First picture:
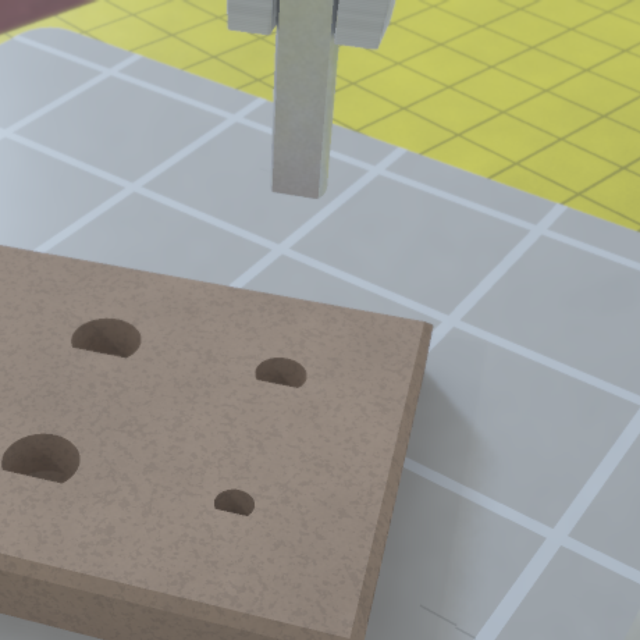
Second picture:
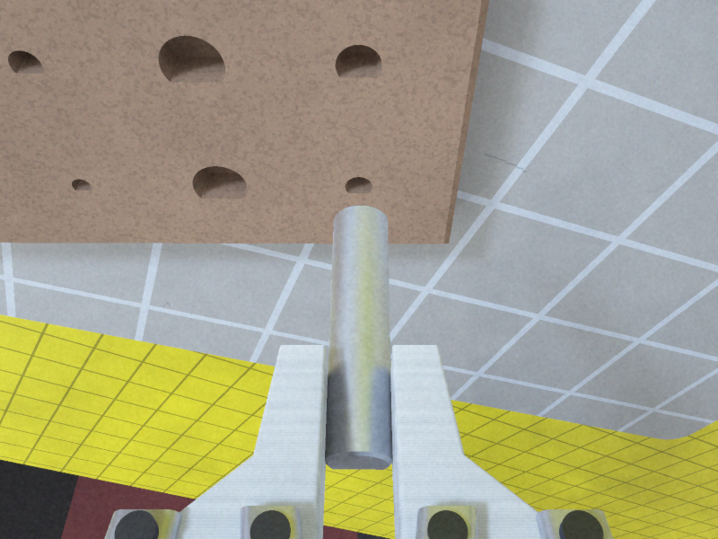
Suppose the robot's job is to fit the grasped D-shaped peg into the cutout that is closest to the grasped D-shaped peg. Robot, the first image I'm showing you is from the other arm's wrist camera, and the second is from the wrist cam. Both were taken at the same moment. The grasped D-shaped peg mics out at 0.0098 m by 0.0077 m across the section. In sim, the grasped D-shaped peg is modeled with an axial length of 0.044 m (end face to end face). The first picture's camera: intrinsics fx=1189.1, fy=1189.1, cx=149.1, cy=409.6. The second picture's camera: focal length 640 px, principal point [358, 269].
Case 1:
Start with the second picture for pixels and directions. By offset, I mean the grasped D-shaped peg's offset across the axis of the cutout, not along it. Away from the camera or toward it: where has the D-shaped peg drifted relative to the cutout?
Away from it

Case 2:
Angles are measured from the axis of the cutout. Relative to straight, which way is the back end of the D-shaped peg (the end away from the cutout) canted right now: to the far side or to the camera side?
Far side

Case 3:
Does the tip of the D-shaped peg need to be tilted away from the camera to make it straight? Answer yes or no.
yes

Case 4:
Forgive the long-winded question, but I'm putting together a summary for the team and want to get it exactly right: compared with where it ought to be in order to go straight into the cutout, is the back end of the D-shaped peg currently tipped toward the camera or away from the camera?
Away
